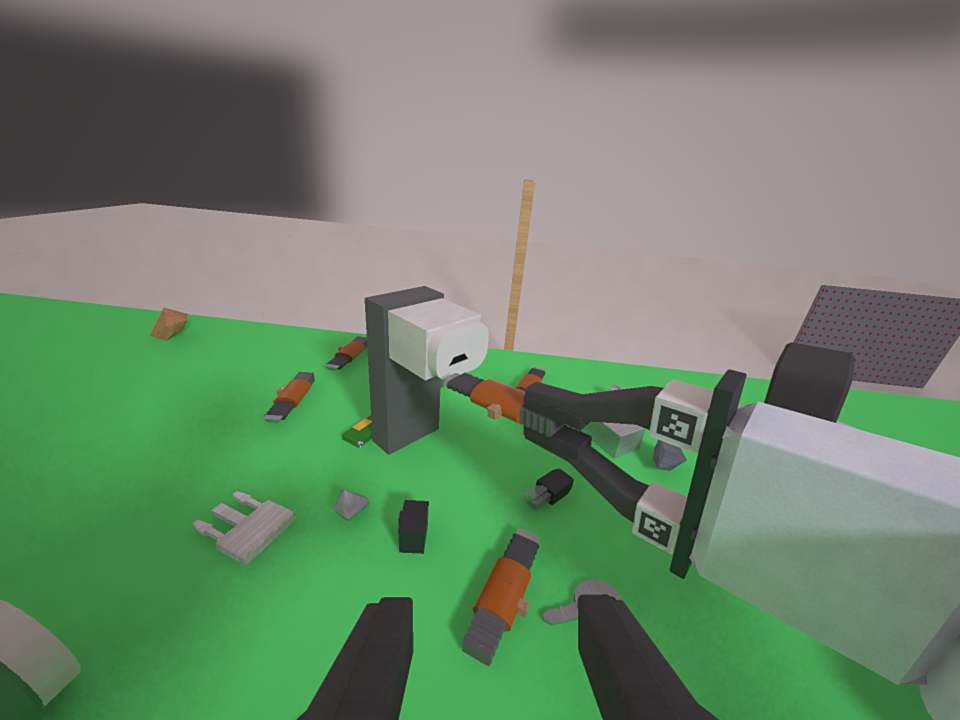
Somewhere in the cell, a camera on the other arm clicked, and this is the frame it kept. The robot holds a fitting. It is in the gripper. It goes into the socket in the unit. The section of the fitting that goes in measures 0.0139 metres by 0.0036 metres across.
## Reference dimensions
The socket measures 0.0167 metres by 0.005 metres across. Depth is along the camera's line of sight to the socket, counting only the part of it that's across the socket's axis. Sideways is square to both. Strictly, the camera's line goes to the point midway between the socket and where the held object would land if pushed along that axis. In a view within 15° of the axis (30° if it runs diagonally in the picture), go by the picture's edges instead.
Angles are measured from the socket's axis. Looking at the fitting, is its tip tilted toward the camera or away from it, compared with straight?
away
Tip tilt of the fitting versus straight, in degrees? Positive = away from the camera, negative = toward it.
+3°
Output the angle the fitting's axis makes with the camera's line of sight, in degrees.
49 degrees
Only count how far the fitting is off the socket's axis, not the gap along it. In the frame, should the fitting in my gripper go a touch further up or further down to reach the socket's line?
up
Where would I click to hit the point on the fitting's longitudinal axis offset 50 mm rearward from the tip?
(518, 406)
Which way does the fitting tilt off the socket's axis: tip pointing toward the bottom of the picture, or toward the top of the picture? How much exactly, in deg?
Down, 6 degrees
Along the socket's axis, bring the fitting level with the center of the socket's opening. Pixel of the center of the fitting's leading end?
(442, 372)
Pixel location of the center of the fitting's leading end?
(450, 377)
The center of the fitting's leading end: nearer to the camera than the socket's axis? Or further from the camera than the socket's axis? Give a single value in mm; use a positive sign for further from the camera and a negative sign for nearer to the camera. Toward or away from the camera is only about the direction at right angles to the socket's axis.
-7
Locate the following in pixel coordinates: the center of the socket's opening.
(458, 358)
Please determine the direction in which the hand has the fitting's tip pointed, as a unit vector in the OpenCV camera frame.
[-0.74, -0.26, 0.62]
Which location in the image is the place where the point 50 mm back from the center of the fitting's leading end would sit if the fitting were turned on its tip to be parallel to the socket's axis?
(516, 416)
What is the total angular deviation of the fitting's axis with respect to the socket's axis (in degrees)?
6 degrees
